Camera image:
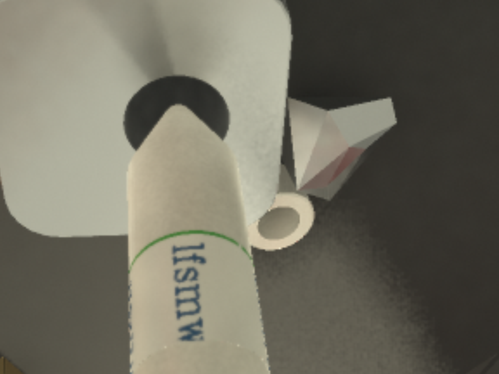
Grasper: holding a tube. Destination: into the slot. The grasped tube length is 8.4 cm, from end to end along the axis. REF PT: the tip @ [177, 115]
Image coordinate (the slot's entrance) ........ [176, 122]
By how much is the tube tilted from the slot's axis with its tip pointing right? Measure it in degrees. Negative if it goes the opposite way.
-1
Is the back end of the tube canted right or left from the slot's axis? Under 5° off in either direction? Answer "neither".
neither
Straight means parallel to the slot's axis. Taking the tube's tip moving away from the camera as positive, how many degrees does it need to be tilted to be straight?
2°
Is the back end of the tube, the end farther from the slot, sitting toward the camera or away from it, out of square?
Away from it
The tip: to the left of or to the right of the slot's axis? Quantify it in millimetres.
0.4 mm right
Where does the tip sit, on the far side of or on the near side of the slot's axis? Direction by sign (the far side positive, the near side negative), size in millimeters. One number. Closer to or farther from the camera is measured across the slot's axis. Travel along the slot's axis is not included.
-3.6
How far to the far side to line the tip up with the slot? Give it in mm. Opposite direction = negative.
3.6
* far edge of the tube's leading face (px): [178, 126]
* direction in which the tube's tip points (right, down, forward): [0.00, -0.74, 0.67]
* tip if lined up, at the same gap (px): [176, 131]
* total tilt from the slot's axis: 3°
